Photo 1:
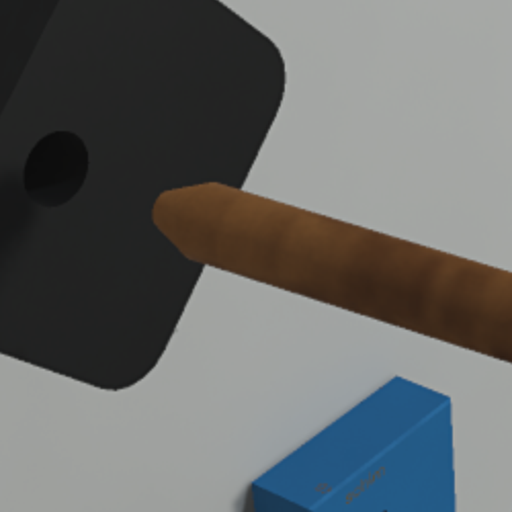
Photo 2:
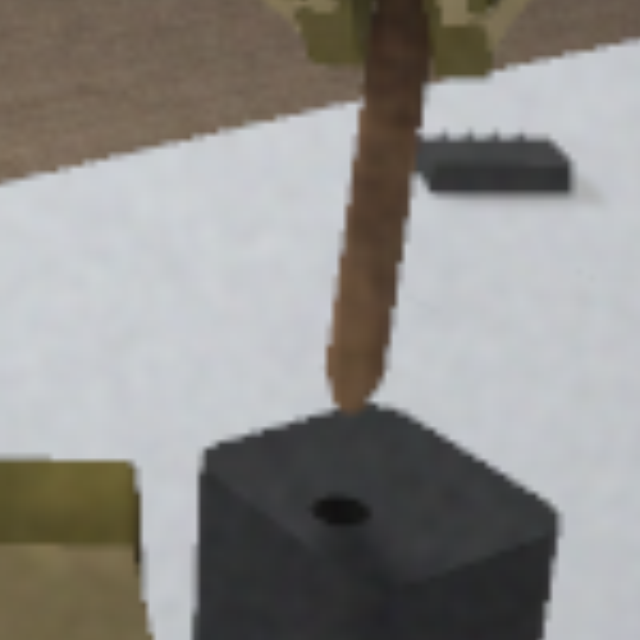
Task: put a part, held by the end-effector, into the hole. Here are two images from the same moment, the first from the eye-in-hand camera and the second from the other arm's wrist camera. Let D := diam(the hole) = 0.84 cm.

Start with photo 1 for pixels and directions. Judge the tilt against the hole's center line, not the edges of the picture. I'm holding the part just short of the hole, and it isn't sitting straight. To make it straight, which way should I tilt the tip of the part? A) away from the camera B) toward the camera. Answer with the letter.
A

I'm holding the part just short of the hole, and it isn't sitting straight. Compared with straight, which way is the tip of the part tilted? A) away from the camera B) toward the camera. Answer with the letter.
B

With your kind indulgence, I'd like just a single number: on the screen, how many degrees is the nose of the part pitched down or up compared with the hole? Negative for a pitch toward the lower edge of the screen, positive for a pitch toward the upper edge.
-3°

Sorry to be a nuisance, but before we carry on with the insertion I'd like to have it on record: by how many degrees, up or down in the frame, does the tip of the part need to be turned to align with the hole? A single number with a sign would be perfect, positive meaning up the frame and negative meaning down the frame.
+3°
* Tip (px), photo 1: [164, 209]
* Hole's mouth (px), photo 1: [56, 169]
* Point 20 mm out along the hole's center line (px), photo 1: [193, 220]
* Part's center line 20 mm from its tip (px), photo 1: [332, 261]
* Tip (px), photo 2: [349, 408]
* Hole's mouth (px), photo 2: [341, 511]
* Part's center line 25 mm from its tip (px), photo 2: [375, 229]
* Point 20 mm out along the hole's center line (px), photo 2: [352, 381]
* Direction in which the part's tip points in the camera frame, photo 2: [-0.09, 0.93, 0.36]
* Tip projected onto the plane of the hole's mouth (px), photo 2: [340, 510]
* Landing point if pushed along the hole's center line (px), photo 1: [56, 168]

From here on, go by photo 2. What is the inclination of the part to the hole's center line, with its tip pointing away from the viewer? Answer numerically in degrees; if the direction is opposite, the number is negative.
-8

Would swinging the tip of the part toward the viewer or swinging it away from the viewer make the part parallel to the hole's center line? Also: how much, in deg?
8° away
